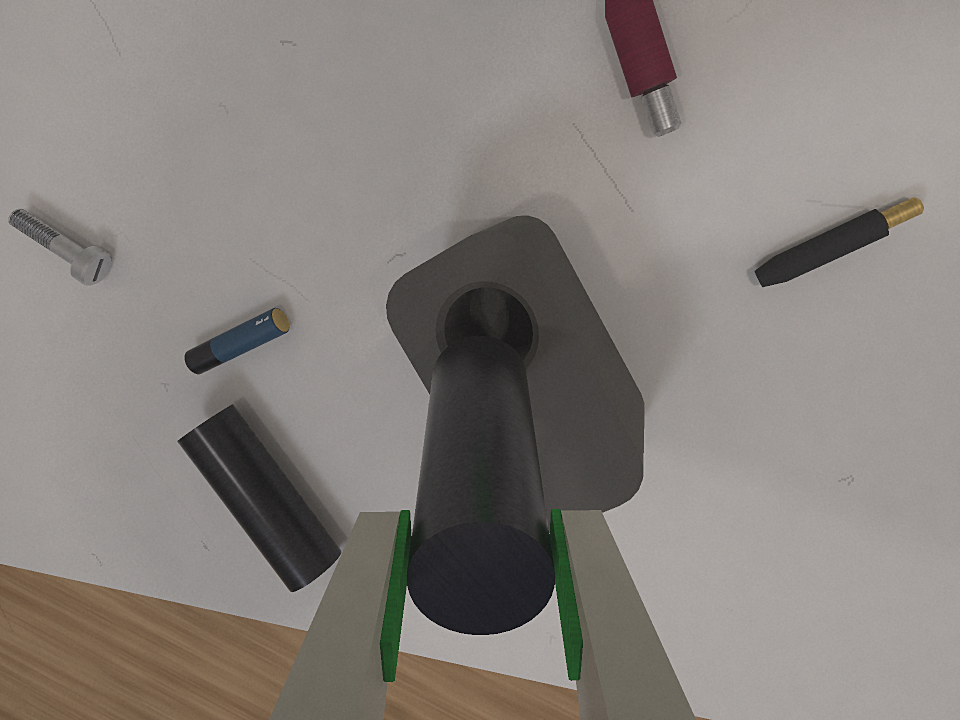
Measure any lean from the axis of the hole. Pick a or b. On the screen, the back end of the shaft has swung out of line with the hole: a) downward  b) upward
a
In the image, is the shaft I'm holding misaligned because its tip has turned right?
No
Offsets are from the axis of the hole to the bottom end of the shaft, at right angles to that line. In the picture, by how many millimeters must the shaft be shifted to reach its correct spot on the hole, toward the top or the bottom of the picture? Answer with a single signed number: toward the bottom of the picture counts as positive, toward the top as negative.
-8.8 mm
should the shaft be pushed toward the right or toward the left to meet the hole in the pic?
toward the left
